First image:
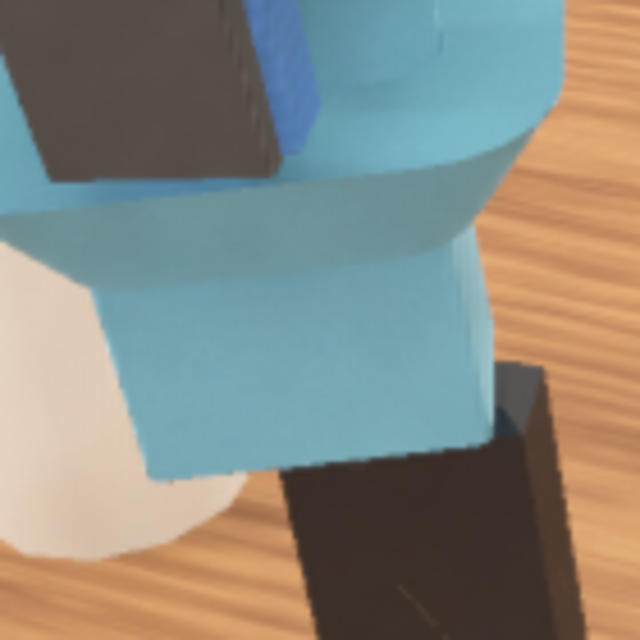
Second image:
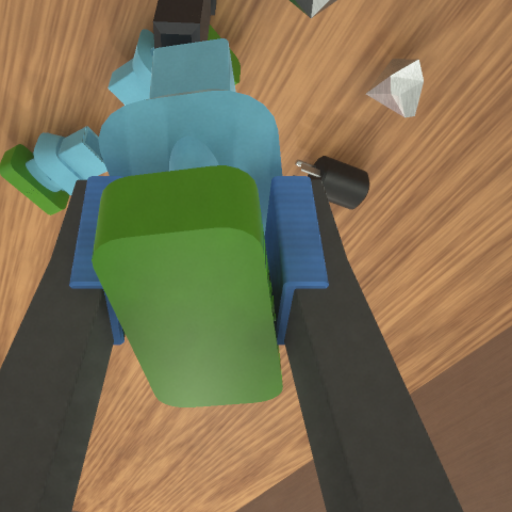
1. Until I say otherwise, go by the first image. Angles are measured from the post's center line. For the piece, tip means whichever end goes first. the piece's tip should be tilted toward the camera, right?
yes

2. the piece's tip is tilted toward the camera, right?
no

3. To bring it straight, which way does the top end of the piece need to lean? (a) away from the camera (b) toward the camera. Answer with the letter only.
a

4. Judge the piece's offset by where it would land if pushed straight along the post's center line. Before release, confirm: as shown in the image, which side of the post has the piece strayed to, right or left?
Left

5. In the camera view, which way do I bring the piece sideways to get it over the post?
To the right

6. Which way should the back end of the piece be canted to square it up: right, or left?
It should be canted right.

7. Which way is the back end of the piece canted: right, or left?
It's canted left.

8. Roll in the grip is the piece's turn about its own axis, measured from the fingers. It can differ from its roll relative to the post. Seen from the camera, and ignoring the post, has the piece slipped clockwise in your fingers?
No

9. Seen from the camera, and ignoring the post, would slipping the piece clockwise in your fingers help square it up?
Yes

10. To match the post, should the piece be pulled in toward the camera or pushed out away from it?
Pushed out

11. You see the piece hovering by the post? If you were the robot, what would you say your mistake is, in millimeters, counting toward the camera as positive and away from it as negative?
+4 mm

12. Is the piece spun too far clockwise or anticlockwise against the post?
anticlockwise
